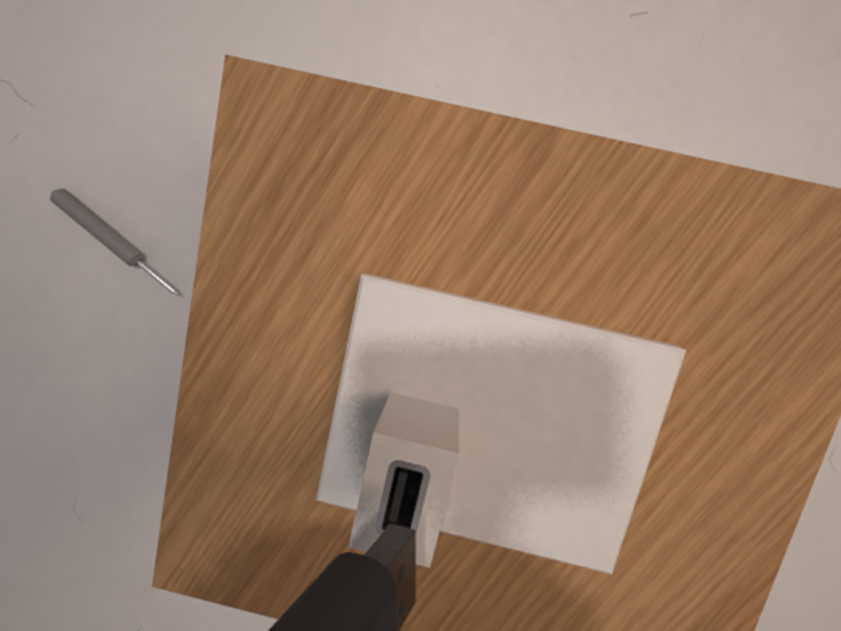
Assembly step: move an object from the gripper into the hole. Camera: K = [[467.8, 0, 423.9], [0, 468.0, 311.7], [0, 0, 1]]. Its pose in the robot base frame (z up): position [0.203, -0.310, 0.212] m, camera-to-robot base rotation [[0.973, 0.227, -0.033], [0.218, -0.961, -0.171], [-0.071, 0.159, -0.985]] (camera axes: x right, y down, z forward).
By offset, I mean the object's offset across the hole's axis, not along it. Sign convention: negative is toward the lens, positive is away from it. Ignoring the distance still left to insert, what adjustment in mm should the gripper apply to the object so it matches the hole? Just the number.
-3
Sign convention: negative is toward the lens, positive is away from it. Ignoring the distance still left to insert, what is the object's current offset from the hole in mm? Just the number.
3
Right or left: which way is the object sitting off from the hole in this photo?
right
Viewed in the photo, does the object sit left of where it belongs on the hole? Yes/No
No
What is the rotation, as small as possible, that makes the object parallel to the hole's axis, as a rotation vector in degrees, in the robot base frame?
[-1, 18, 0]
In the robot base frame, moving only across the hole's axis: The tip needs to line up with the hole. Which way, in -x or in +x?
-x
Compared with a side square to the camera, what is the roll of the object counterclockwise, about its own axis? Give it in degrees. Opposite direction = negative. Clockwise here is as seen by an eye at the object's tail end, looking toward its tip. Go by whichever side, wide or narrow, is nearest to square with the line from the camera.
+30.3
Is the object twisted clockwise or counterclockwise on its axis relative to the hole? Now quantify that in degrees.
counterclockwise, 12.8°
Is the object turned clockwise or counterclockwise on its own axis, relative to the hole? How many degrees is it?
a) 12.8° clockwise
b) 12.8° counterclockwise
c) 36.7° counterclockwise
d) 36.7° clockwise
b
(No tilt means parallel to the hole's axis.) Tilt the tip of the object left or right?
Left
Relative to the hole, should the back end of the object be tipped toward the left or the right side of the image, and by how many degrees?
Toward the right side, 17.6 degrees
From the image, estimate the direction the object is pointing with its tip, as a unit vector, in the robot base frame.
[0.30, 0.02, -0.95]
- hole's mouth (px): x=402, y=501
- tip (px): x=402, y=562
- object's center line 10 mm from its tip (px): x=372, y=608
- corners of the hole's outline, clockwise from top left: x=395, y=465, x=424, y=472, x=408, y=536, x=380, y=529
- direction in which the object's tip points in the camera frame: [0.37, -0.11, 0.92]
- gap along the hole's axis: 12 mm
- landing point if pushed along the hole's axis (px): x=410, y=517
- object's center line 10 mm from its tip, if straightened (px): x=394, y=615
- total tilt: 17.6°
